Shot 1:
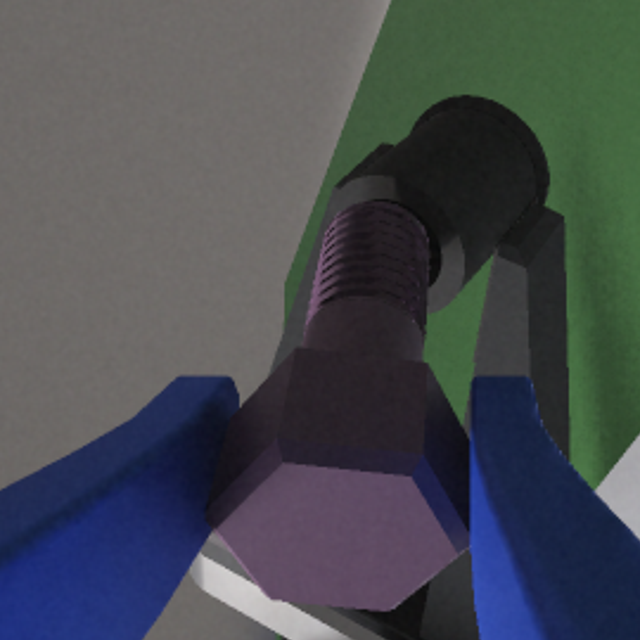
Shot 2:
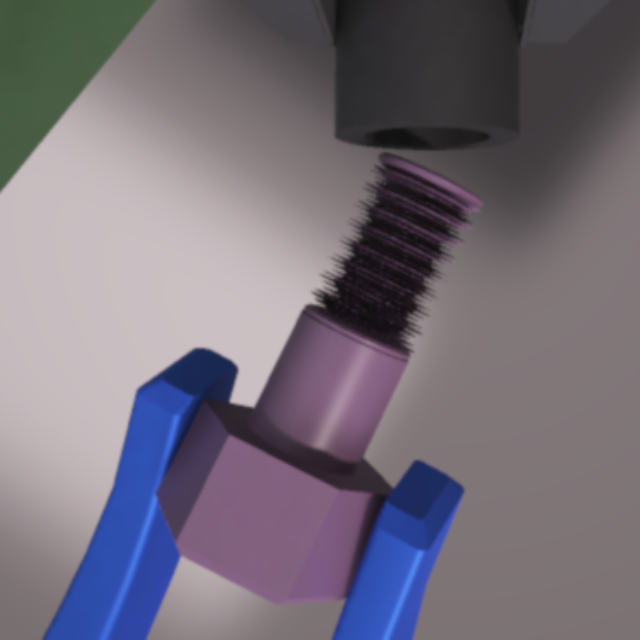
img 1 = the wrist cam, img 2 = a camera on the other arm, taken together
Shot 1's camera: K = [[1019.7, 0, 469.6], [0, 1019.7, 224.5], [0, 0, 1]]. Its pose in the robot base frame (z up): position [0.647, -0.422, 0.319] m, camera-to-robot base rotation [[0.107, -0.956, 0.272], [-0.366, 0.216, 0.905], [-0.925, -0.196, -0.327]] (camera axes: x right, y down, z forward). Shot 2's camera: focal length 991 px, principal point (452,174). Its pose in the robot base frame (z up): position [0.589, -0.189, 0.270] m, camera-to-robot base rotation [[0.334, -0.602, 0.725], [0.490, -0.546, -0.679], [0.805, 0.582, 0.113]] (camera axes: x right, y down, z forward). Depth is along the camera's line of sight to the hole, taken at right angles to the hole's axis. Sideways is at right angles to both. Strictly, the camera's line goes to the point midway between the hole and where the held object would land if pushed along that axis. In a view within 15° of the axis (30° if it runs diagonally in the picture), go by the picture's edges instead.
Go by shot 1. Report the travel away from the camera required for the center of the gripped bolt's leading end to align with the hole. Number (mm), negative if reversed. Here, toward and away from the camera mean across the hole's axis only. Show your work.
Shot 1: tip at (377,243), hole at (393,247)
Shot 2: tip at (432,176), hole at (427,137)
Let g be the gap along the axis, d the offset away from shot 1's camera, and s the offset downward in shot 1
s ≈ -2.2 mm
In shot 1 it looks 1.3 mm out along the axis: 0.67 g + 0.75 d + 0.01 s = 1.3
In shot 2 it looks 5.2 mm out along the axis: 0.99 g - 0.13 d - 0.07 s = 5.2
Solving: g = 4.8 mm, d = -2.5 mm
Answer: 2.5
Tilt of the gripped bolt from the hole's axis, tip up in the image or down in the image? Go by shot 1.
up
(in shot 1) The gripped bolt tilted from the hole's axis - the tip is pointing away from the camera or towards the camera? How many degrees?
14° away
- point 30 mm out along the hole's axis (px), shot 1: (281,353)
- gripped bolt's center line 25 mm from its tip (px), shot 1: (362,355)
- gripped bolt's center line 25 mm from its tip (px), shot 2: (349,348)
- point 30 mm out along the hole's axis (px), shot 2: (426,370)
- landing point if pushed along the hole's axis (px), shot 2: (432,141)
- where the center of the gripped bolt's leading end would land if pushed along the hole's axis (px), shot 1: (393,228)
